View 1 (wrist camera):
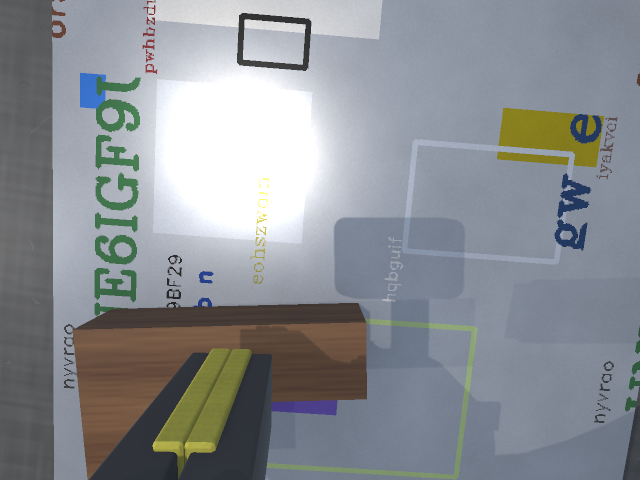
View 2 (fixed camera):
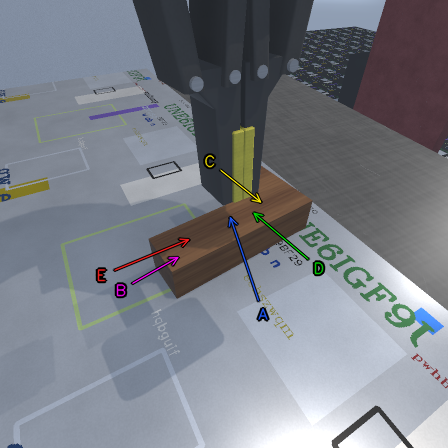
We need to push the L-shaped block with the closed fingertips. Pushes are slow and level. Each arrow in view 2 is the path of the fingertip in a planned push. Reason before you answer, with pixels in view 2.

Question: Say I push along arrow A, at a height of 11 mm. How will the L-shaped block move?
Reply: Center of mass: [240, 220]
Path: [258, 300] to [230, 217]
Looking along the push, its line passes 5 mm left of the center of mass.
Pushing on the left turns it clockwise.
Answer: It slides, and turns clockwise by about 20° (seen from above).
